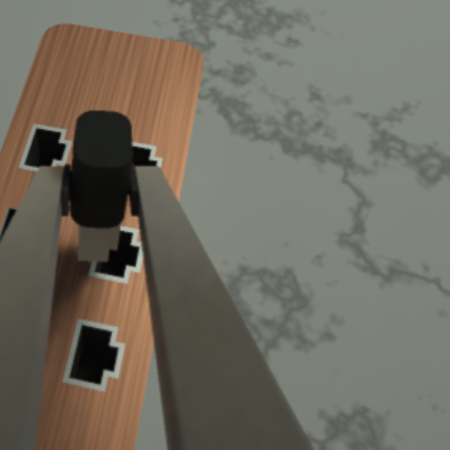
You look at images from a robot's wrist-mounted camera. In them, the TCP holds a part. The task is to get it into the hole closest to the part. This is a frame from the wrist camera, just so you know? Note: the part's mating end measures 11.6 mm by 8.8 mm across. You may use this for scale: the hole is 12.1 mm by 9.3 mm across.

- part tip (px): [92, 240]
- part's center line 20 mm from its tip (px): [98, 184]
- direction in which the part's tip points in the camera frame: [-0.07, 0.68, 0.73]
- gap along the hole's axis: 0.009 m
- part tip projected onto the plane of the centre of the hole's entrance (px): [92, 256]

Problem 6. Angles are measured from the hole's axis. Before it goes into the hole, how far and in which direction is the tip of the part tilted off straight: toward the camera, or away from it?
10° toward the camera

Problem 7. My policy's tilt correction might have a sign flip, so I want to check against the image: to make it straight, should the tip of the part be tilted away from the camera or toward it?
The tip should be tilted away from the camera.

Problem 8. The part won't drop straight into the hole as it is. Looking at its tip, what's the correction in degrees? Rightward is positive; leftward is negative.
+4°

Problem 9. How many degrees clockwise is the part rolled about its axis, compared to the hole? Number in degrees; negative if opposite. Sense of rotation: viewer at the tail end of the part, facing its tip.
-13
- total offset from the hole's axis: 0.005 m
